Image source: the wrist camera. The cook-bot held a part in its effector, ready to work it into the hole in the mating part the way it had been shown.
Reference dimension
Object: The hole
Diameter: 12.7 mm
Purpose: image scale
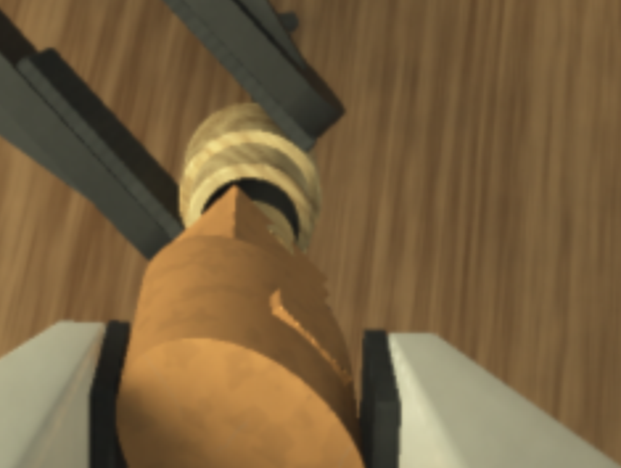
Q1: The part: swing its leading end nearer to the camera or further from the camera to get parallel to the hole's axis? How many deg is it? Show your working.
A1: If it were straight, the part would be seen about 21° from end-on
It's seen about 21° from end-on
Its tail end leans 21 - 21 = 0°
So: 0°
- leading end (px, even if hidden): (249, 236)
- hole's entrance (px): (249, 225)
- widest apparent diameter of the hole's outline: 100 px
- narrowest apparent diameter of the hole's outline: 95 px
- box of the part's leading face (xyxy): [215, 204, 283, 268]
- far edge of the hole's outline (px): (248, 272)
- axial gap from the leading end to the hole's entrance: 4.0 mm
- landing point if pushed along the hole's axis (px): (249, 225)
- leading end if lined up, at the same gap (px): (249, 236)
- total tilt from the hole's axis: 0°
